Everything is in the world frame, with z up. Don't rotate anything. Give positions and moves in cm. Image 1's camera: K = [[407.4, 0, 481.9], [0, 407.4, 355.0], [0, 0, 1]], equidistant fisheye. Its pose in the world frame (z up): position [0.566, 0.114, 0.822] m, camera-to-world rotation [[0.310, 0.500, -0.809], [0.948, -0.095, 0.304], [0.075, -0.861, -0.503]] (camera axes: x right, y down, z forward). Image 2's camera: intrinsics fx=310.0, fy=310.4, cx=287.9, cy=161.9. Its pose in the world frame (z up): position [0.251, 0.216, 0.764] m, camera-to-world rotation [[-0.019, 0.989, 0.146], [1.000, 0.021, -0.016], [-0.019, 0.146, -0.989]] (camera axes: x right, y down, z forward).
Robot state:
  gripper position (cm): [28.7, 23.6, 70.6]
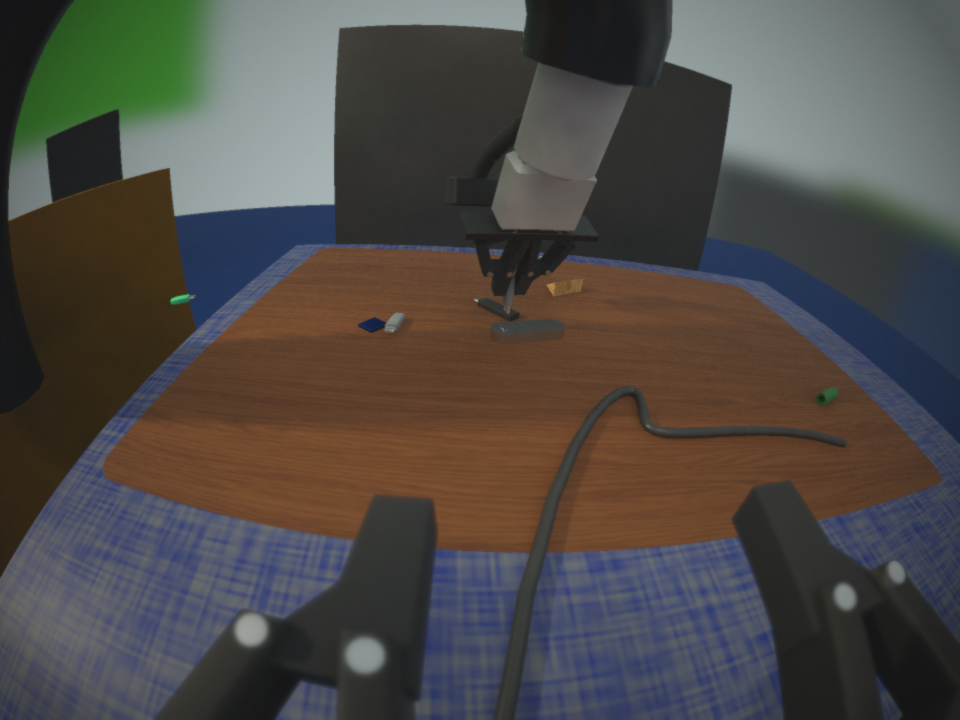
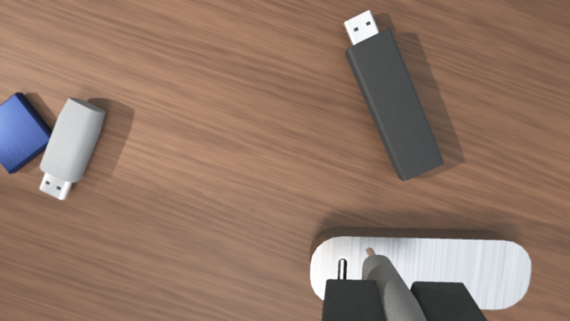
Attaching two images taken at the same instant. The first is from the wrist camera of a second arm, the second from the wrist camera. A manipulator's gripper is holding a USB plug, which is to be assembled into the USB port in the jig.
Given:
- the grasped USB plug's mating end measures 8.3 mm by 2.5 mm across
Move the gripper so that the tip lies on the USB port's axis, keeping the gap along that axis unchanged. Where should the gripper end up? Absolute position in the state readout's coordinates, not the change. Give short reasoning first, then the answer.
Now at [28.7, 23.6, 70.6]
Move by [0.8, -0.5, 0.0]
x: 28.7 + 0.8 = 29.5
y: 23.6 - 0.5 = 23.1
z: 70.6 + 0.0 = 70.6
=> [29.5, 23.1, 70.6]
